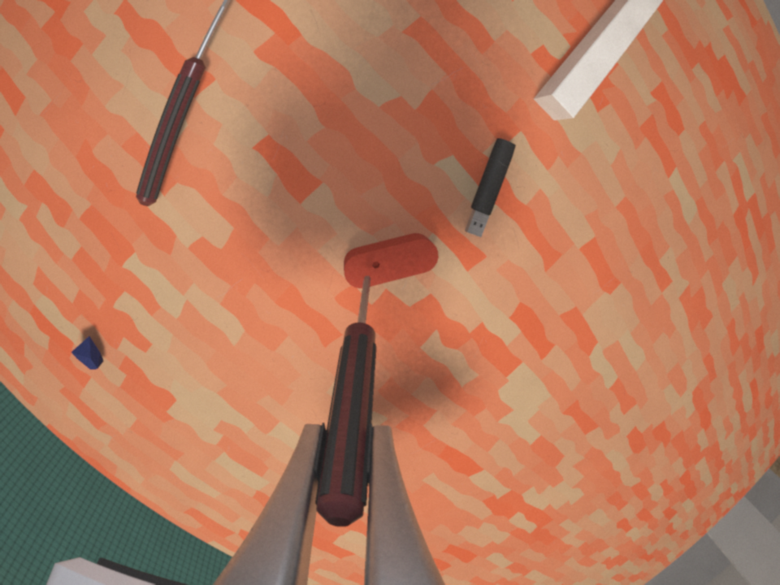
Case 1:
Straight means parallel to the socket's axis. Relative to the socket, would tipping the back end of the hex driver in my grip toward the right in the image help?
Yes

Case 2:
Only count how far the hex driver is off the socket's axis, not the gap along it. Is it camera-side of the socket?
No.

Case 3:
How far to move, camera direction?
3 mm toward the camera.

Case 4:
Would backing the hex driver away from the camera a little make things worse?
Yes

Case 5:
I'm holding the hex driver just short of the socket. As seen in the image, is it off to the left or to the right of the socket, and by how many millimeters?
To the left, 6 mm

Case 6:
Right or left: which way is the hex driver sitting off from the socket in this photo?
left

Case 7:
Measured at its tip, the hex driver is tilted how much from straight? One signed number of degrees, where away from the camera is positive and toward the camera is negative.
-11.0°
